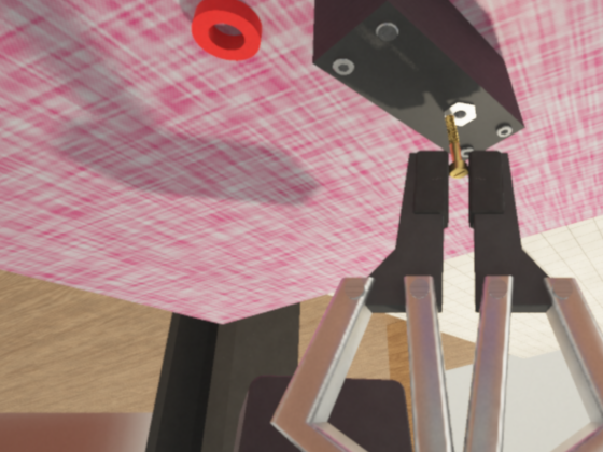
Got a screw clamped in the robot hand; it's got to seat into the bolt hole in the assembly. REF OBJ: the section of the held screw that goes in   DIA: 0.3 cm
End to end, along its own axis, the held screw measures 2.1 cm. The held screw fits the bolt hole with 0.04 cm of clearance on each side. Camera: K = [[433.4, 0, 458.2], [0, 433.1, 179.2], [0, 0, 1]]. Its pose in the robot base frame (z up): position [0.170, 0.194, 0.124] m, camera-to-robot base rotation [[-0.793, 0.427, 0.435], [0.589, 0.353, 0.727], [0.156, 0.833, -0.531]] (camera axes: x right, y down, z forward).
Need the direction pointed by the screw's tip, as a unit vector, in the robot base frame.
[-0.02, 0.00, -1.00]
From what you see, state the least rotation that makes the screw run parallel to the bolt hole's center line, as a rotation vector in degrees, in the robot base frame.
[0, -1, 0]
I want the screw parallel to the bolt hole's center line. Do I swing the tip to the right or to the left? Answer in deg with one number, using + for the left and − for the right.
1
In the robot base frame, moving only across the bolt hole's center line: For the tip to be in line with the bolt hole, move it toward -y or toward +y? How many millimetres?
2 mm +y
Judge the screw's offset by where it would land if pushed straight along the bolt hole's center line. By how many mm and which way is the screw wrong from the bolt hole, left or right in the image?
3 mm left
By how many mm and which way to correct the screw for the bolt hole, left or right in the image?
3 mm right
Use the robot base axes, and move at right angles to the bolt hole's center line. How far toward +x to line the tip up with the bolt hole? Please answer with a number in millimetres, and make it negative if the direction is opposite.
-2
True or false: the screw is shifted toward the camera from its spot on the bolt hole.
True
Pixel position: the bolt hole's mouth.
(460, 114)
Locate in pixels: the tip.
(449, 117)
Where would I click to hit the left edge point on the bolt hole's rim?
(454, 115)
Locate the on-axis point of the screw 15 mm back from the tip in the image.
(456, 156)
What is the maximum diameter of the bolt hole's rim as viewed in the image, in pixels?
12
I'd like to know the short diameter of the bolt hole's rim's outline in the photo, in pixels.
8
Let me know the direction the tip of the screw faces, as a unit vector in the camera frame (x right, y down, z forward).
[-0.14, -0.84, 0.53]
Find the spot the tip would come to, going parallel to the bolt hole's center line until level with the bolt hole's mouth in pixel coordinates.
(449, 114)
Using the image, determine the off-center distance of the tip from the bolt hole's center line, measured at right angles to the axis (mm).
3
